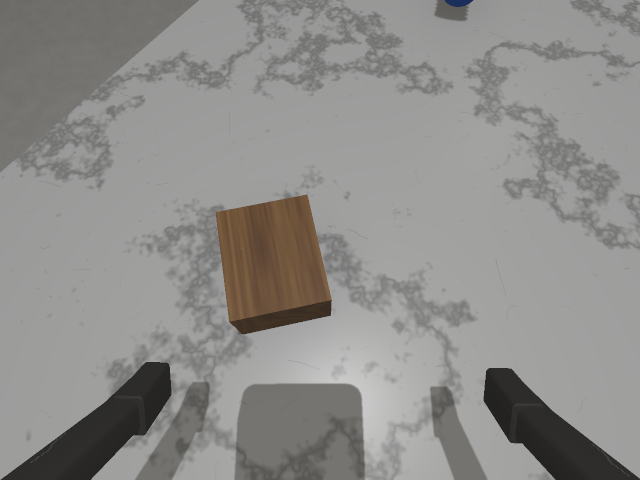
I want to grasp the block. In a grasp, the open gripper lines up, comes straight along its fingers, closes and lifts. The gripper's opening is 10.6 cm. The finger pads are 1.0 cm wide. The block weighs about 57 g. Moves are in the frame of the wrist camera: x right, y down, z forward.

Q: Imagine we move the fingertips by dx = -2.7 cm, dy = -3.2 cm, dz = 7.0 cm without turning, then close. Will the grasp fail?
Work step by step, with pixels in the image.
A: Open fingertips: (169, 269) and (375, 272)
Their height above the table: 2.4 cm
Way in: clear.
The fingers overlap it by 1.5 cm from their tips.
Width at the pads: 5.2 cm
Once gripped, the pads press on it about 10° from head-on.
Weight: about 57 g
Center of mass: (274, 265)
The pads can hold that.
Answer: No.
